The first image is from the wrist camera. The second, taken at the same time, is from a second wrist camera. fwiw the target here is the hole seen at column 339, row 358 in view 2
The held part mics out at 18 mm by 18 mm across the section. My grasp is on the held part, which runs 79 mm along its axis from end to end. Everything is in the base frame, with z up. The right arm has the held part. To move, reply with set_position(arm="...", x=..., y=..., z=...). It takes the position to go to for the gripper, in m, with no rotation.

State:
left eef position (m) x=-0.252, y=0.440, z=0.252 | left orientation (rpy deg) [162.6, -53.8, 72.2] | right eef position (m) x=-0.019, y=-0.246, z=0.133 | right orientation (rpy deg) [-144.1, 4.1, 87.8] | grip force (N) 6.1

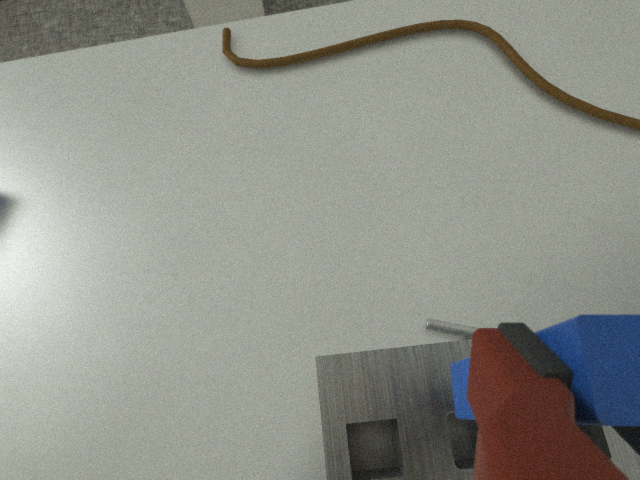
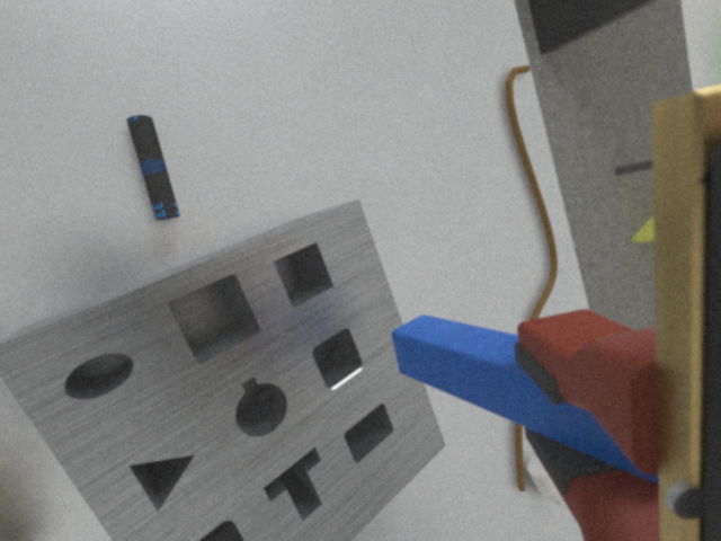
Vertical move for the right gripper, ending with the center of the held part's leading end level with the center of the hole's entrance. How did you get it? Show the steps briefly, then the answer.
Now at x=-0.019, y=-0.246, z=0.133
Move by x=0.000, y=0.000, z=-0.031
x: -0.019 + 0.000 = -0.019
y: -0.246 + 0.000 = -0.246
z: 0.133 - 0.031 = 0.102
Answer: set_position(arm="right", x=-0.019, y=-0.246, z=0.102)
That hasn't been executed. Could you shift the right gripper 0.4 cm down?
set_position(arm="right", x=-0.019, y=-0.246, z=0.129)
